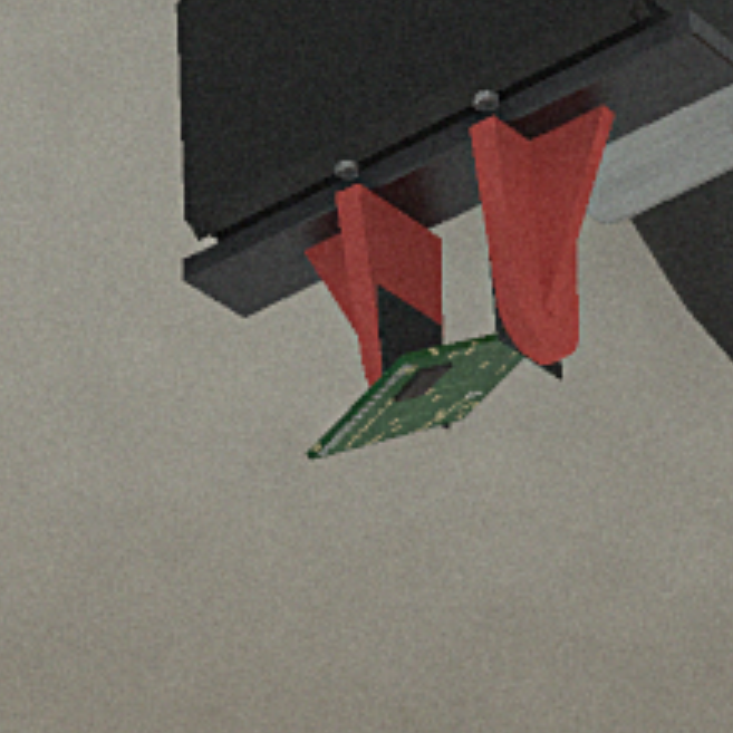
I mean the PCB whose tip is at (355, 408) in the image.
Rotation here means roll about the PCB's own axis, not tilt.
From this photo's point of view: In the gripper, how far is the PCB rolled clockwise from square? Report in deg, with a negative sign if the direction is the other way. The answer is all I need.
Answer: -19
